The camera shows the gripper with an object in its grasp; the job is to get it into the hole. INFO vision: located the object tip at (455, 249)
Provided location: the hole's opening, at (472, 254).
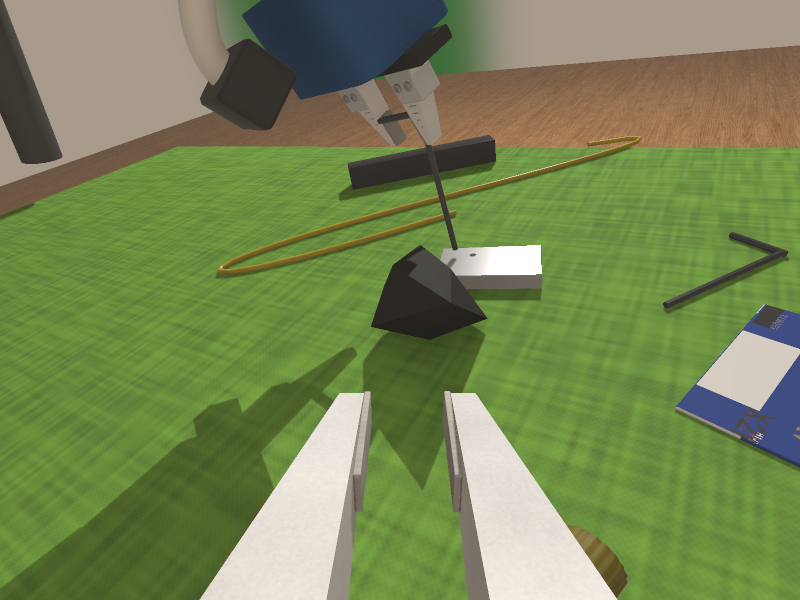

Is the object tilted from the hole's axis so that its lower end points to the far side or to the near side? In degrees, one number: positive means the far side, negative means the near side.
-4.1

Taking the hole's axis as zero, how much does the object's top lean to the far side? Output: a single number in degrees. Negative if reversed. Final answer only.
4.1

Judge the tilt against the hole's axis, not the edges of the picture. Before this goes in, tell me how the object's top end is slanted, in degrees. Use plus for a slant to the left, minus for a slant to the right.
+7.8°

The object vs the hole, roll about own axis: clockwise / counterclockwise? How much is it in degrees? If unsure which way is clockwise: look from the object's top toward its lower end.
Unclear from this view: probably between 35.0° clockwise and 41.0° counterclockwise. I'd look again from closer, or from another side.

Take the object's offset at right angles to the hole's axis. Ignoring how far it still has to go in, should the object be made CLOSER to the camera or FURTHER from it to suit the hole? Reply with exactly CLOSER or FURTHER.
CLOSER

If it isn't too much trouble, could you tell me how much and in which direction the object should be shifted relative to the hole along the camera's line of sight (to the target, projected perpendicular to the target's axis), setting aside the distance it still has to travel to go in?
2.1 mm toward the camera

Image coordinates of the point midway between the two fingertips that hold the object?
(415, 141)

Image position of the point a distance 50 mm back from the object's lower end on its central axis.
(433, 166)

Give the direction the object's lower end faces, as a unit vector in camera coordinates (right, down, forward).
[0.28, 0.85, 0.45]

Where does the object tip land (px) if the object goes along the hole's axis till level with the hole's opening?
(456, 255)
